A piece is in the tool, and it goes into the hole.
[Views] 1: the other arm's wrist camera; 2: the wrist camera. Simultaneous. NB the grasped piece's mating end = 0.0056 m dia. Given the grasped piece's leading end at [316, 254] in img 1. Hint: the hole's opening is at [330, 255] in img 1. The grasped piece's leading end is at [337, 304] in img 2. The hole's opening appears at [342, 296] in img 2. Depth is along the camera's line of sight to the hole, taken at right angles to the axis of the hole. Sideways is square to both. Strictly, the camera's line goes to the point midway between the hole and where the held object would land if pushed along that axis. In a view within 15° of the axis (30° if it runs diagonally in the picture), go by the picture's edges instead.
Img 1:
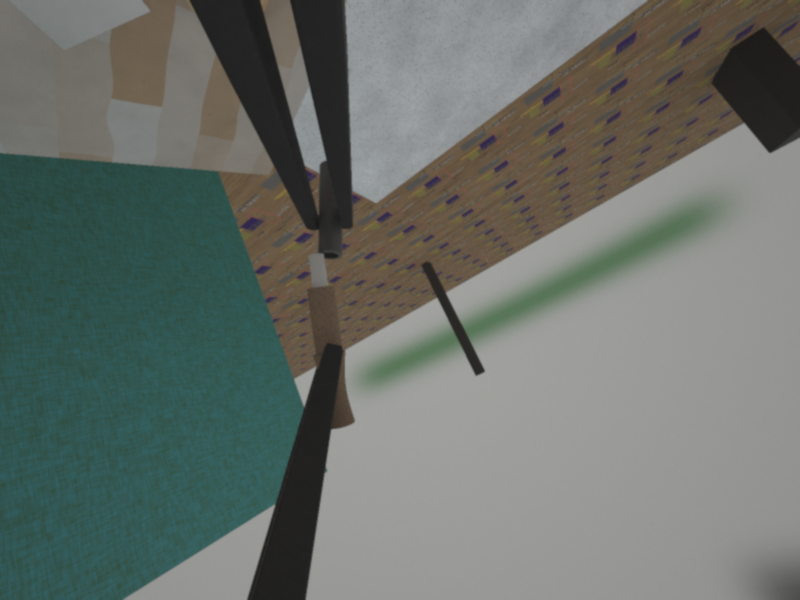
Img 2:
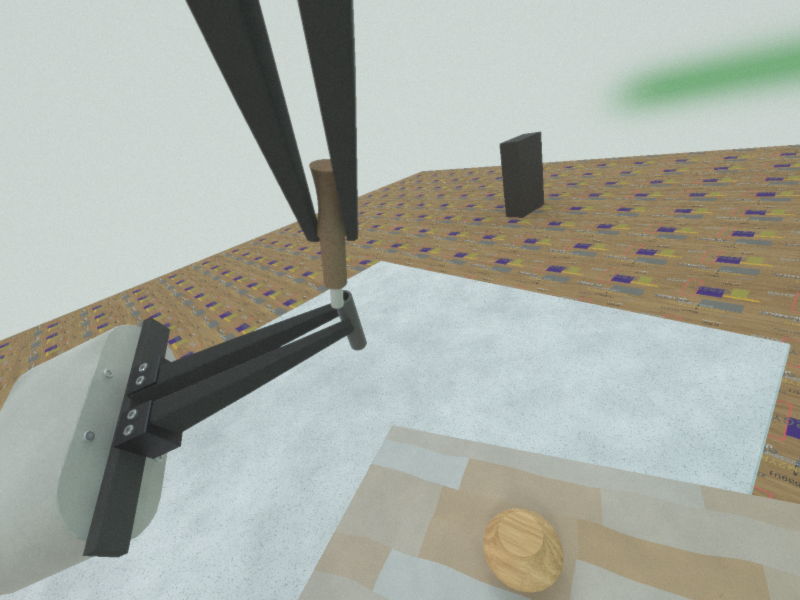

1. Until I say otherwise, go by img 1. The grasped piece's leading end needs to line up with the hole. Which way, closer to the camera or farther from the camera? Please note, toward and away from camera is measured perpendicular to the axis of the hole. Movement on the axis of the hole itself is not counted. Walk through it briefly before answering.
Img 1: tip at [316, 254], hole at [330, 255]
Img 2: tip at [337, 304], hole at [342, 296]
Let g be the gap along the axis, d the offset away from img 1's camera, and s the offset to the right in img 1
s ≈ -5.3 mm
In img 1 it looks -0.1 mm out along the axis: 0.93 g + 0.36 d + 0.01 s = -0.1
In img 2 it looks -3.3 mm across the axis (right is positive): 0.97 d + 0.25 s = -3.3
Solving: g = 0.7 mm, d = -2.0 mm
Answer: Farther
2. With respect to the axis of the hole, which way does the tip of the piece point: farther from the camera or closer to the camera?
Closer
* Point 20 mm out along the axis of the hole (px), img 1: [329, 306]
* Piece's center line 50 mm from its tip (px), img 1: [334, 387]
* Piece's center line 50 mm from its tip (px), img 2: [329, 201]
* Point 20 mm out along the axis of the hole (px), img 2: [331, 265]
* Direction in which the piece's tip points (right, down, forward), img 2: [-0.05, 0.77, 0.64]
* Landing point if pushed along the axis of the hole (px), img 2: [337, 305]
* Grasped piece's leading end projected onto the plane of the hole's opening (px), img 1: [316, 253]
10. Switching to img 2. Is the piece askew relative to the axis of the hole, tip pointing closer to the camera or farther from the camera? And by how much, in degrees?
Closer, 5 degrees
